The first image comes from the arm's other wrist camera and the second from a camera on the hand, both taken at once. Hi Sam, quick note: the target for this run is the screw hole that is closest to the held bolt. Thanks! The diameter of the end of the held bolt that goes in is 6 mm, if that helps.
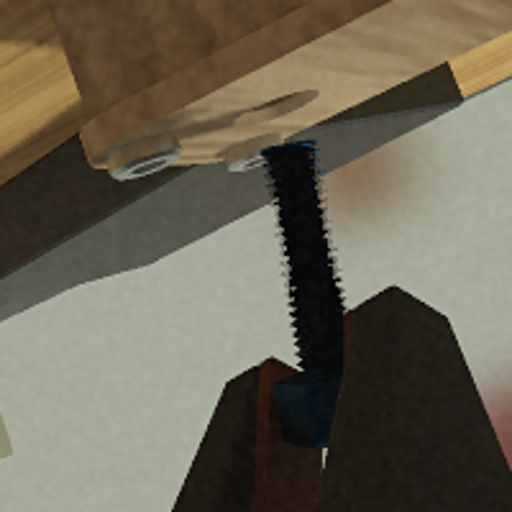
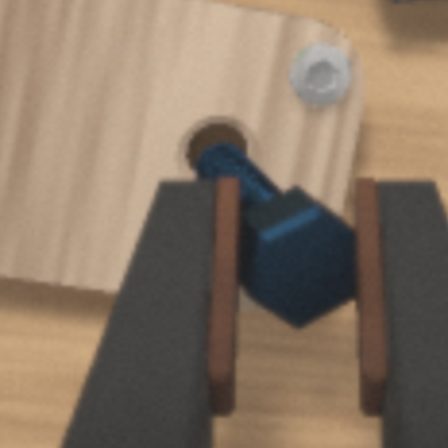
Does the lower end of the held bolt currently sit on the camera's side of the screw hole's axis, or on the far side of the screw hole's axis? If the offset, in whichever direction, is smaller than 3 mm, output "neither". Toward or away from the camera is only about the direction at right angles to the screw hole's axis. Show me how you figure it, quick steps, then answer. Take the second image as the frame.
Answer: The second image: tip at [221, 168], screw hole at [218, 156]
The first image: tip at [288, 145], screw hole at [276, 108]
Let g be the gap along the axis, d the offset away from the second image's camera, and s the offset to the right in the second image
s ≈ 0.0 mm
In the second image it looks 1.3 mm out along the axis: 0.26 g + 0.96 d = 1.3
In the first image it looks 3.7 mm out along the axis: 0.98 g - 0.13 d + 0.14 s = 3.7
Solving: g = 3.8 mm, d = 0.3 mm
=> neither
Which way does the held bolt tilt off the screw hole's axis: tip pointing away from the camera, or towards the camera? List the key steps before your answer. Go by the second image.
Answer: Tip at [221, 168]
20 mm back along its center line: [279, 236]
If it were straight, that would be at [235, 230]
The difference has a component of 18.8 px away from the camera
At about 10.98 px/mm, that's 18.8 / 10.98 = 1.7 mm
Its back end leans asin(1.7 / 20) = 5° that way, so its tip points towards the camera
=> Towards
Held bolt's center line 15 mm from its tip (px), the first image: [316, 298]
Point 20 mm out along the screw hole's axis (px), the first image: [351, 301]
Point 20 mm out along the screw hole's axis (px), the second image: [231, 213]
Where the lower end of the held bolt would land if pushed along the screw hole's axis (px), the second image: [218, 159]
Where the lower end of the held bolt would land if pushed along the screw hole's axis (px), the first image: [274, 109]
